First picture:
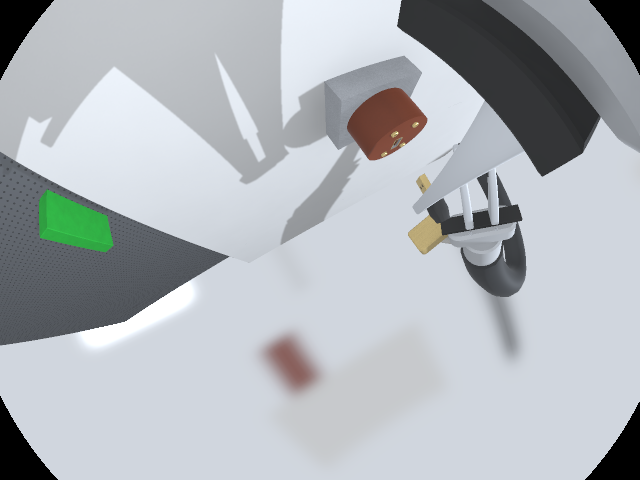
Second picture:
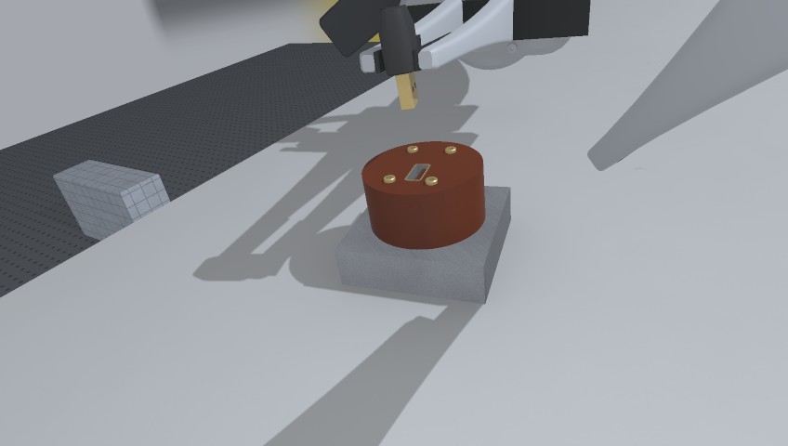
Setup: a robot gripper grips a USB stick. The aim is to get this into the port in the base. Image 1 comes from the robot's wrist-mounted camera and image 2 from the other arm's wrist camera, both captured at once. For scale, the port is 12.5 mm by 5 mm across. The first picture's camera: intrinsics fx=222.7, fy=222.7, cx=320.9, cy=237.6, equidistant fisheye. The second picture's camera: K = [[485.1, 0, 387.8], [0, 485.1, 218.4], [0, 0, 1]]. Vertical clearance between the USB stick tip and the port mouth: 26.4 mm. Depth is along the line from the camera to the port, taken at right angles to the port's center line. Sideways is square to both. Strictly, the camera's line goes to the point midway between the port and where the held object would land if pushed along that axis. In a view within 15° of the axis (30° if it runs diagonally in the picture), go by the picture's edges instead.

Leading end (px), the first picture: [420, 177]
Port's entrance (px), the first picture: [396, 143]
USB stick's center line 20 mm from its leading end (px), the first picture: [435, 205]
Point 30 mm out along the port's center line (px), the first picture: [423, 182]
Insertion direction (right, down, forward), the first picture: [-0.51, -0.86, 0.08]
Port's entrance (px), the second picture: [417, 172]
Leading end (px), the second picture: [410, 104]
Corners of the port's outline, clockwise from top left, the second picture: [416, 164], [429, 165], [419, 180], [406, 179]
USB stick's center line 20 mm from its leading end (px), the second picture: [399, 44]
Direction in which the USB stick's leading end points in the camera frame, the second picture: [0.19, 0.88, 0.44]
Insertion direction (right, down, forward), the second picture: [0.14, 0.85, 0.51]
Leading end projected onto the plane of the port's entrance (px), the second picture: [418, 174]
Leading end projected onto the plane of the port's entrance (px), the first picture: [396, 144]
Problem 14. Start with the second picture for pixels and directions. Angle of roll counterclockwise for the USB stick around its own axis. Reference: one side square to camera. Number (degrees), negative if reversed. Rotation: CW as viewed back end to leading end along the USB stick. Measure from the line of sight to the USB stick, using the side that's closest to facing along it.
-10
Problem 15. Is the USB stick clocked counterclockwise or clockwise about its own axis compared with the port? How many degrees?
11 degrees counterclockwise
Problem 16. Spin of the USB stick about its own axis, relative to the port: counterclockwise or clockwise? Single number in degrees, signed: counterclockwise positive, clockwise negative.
11
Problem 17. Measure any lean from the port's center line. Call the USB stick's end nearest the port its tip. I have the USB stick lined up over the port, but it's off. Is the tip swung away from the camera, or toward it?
Toward the camera.
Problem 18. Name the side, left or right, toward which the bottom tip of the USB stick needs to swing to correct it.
left
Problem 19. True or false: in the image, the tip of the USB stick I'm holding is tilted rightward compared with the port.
True
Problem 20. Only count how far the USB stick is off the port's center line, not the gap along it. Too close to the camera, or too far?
Too close.
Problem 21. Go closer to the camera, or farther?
Farther.
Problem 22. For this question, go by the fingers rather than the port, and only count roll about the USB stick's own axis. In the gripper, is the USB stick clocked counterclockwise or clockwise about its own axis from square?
Counterclockwise
